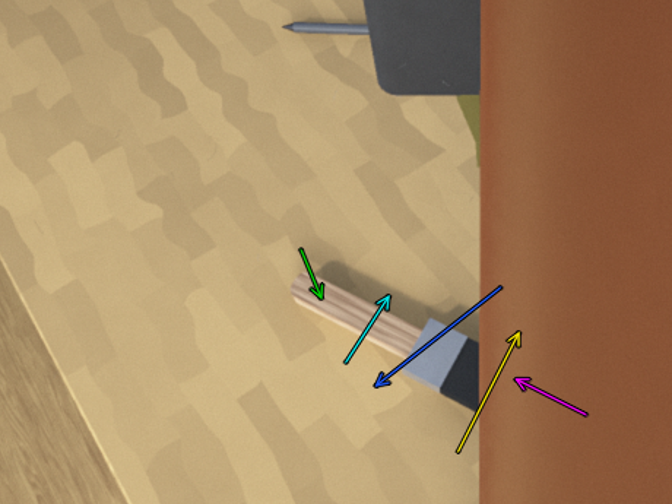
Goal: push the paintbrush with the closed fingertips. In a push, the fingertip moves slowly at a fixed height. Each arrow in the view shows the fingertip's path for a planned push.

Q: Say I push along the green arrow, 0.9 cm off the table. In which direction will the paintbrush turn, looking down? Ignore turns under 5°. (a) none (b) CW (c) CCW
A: c
